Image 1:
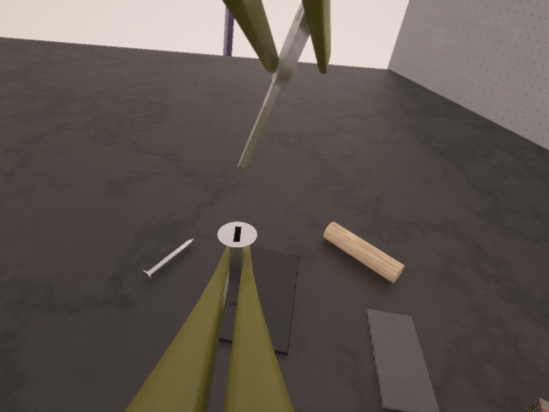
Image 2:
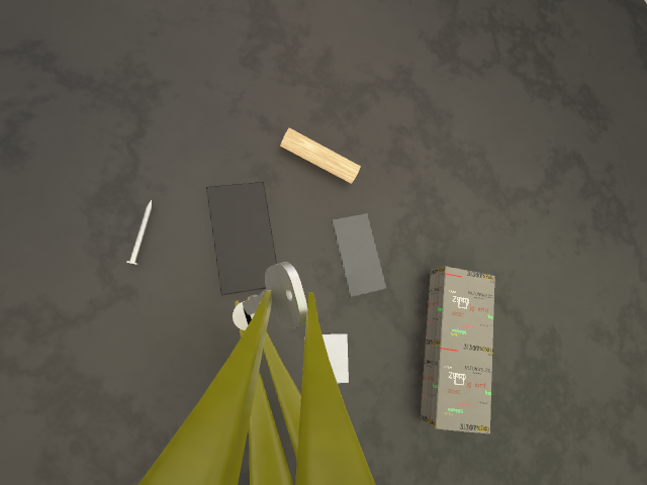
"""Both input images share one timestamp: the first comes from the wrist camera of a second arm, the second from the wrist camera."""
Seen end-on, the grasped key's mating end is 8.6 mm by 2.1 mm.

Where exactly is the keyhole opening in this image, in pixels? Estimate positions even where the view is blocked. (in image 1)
[237, 234]

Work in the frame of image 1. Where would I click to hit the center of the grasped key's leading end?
[240, 167]

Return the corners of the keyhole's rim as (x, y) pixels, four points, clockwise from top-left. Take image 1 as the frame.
[235, 226], [241, 226], [239, 242], [232, 241]

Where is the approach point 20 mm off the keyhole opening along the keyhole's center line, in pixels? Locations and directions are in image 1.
[238, 188]

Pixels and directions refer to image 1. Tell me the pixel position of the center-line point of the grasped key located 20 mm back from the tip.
[262, 116]

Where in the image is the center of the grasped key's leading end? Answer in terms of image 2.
[245, 304]

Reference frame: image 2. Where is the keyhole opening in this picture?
[247, 315]

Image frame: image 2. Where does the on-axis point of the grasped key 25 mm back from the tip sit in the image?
[266, 299]

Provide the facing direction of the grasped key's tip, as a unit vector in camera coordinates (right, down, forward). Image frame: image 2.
[-0.49, 0.21, 0.85]

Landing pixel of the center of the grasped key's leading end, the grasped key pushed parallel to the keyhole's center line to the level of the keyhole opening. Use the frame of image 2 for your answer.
[245, 306]

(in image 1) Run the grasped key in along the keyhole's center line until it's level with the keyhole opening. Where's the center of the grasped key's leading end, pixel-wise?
[239, 226]

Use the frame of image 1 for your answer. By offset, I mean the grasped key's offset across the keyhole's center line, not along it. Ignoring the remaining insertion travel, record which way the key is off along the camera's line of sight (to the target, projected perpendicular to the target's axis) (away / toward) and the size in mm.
Away, 4.7 mm

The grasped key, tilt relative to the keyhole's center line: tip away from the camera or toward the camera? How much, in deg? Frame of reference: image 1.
5 degrees away

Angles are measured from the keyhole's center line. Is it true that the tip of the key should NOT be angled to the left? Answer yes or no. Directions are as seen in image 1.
yes

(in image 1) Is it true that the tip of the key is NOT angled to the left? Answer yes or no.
no

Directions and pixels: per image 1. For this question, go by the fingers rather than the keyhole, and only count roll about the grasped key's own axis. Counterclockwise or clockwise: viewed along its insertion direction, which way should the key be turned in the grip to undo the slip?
It should be turned clockwise in the grip.

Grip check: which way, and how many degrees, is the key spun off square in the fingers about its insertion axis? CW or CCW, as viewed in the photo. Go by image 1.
CCW 21°

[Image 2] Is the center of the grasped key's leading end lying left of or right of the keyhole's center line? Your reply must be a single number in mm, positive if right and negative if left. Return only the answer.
-1.3
